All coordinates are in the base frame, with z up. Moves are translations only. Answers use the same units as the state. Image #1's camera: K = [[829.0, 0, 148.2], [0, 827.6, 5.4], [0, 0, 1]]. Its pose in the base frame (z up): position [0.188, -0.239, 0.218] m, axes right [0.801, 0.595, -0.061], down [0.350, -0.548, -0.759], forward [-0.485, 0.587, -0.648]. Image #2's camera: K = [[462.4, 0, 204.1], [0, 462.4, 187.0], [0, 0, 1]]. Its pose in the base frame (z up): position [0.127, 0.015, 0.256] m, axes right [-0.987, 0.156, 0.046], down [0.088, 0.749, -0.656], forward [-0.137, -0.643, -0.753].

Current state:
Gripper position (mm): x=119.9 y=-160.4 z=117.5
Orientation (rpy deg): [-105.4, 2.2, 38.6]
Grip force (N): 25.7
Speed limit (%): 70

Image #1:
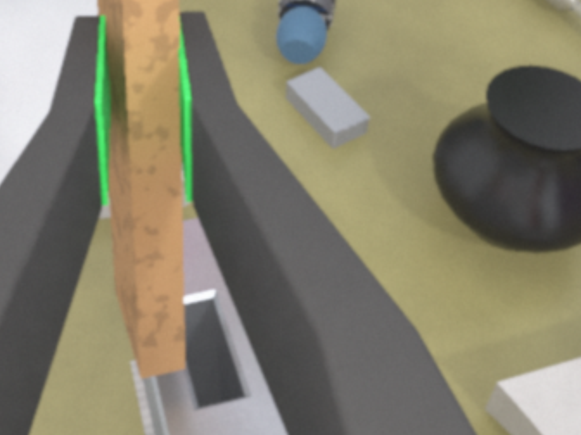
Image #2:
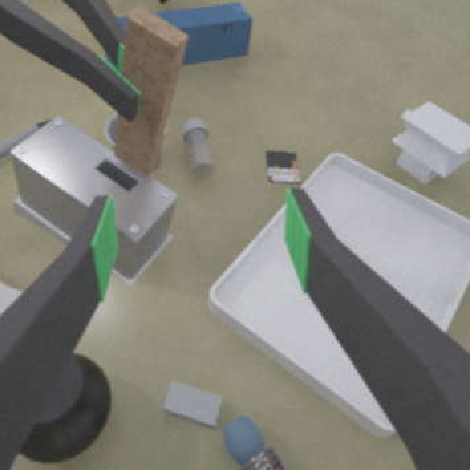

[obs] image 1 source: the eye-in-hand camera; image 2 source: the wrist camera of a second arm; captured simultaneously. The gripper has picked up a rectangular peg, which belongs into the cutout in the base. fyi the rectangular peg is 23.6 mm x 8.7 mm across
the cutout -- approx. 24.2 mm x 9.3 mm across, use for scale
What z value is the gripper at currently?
117.5 mm
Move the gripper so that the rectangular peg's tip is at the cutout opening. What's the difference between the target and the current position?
x=10.5 y=5.1 z=-4.0
